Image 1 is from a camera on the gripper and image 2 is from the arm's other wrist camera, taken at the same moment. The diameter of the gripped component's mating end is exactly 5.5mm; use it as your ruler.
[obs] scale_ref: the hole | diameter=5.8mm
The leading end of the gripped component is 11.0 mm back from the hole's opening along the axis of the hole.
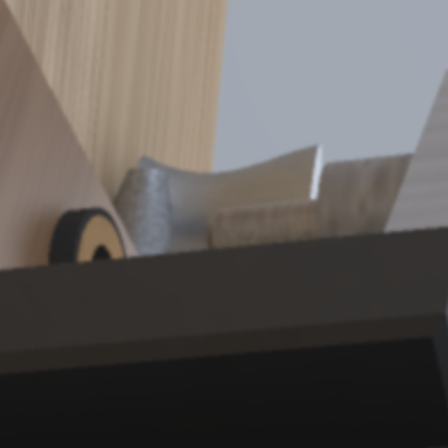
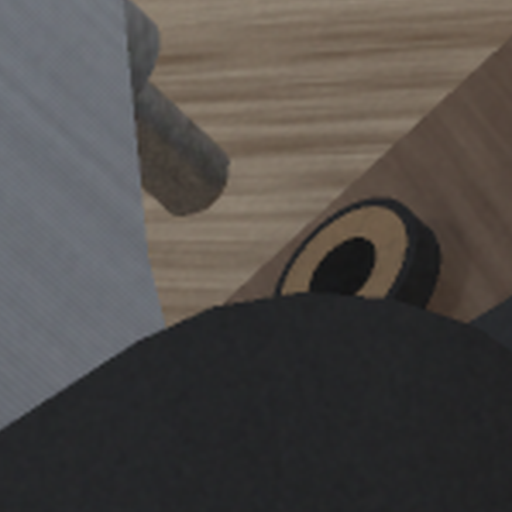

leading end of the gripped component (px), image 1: (214, 240)
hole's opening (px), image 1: (102, 276)
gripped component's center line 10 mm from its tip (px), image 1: (323, 229)
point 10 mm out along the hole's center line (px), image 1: (209, 265)
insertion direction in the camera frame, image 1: [-0.98, 0.12, 0.15]
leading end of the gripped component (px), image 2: (206, 190)
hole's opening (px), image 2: (342, 273)
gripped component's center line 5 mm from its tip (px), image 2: (155, 143)
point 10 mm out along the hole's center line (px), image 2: (244, 182)
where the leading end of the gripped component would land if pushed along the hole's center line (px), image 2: (314, 290)
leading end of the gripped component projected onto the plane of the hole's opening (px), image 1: (95, 253)
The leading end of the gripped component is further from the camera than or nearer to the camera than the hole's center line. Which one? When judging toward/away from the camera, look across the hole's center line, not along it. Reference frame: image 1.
nearer
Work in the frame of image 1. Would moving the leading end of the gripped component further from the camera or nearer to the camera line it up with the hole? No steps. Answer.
further
